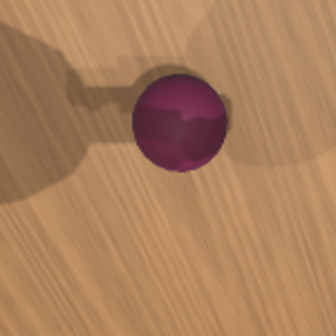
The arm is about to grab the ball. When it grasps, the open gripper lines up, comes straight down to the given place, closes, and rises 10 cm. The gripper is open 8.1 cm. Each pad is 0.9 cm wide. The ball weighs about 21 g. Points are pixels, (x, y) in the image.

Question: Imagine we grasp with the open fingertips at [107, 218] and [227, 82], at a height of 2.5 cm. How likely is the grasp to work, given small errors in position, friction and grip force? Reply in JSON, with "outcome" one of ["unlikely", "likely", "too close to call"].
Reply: {"outcome": "likely"}
